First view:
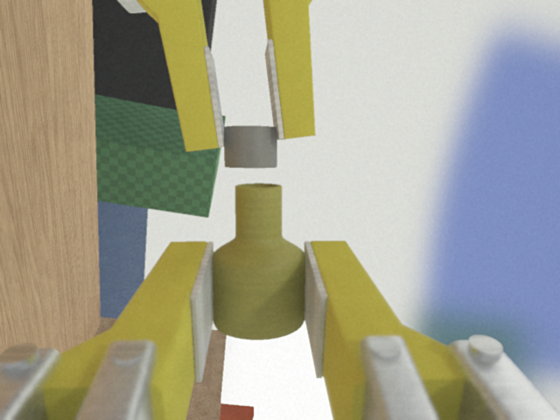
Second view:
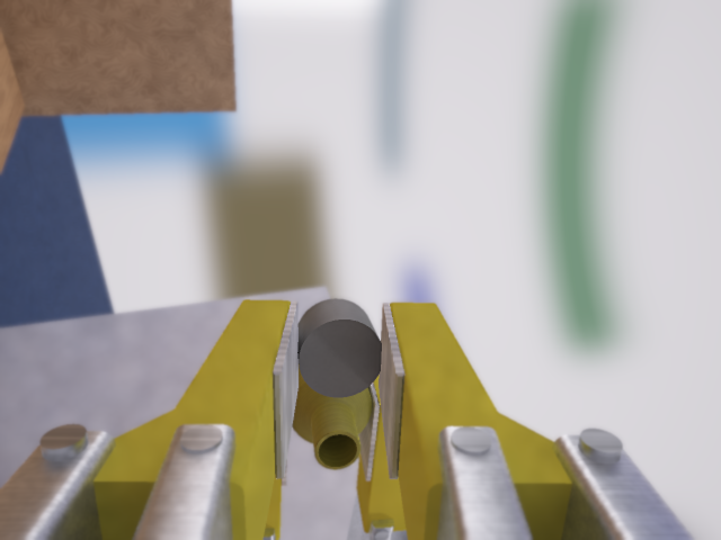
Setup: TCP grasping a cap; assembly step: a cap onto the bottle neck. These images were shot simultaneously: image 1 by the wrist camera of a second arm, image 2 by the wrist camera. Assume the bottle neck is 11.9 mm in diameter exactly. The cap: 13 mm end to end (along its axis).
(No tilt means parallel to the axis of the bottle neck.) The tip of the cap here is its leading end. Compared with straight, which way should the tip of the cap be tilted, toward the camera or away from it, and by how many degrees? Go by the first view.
Away from the camera, 2°

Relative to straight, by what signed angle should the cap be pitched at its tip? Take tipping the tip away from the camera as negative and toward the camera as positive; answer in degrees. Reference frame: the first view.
-2°

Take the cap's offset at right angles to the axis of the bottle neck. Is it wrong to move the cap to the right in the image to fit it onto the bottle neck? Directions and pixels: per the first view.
No

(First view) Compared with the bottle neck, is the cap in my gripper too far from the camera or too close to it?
It's too far from the camera.

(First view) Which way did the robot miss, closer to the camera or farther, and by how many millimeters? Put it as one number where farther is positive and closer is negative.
+33.2 mm

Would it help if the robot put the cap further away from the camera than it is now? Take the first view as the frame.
No
